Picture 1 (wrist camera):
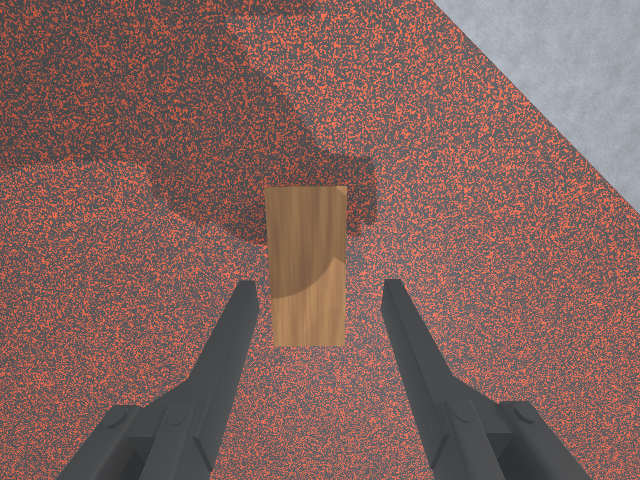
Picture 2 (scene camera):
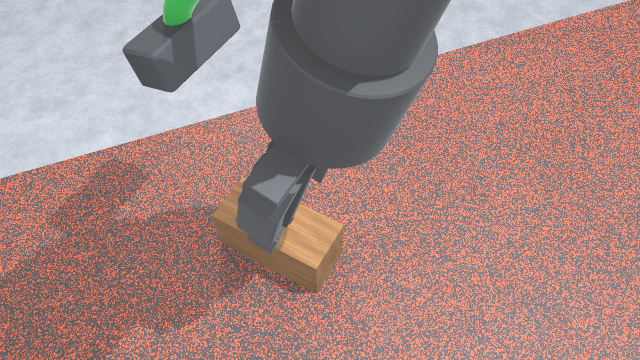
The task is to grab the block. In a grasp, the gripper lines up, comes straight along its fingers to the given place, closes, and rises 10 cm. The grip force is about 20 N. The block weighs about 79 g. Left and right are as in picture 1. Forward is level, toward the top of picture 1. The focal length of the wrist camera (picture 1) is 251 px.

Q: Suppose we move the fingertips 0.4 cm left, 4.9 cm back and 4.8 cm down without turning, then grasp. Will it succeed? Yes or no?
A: No

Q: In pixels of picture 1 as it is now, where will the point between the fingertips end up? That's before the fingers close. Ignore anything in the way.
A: [313, 331]

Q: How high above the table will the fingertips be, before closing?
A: 0.6 cm

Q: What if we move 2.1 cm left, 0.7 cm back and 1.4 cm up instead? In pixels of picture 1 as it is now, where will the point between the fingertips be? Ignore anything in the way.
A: [268, 326]

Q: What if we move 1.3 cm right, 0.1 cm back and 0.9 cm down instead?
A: [347, 290]

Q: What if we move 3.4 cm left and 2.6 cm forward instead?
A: [241, 239]

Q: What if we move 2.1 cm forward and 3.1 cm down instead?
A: [319, 235]

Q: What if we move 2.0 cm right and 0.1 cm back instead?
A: [364, 297]

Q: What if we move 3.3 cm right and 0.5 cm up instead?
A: [395, 300]

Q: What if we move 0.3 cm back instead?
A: [319, 301]

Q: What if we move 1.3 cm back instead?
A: [319, 321]
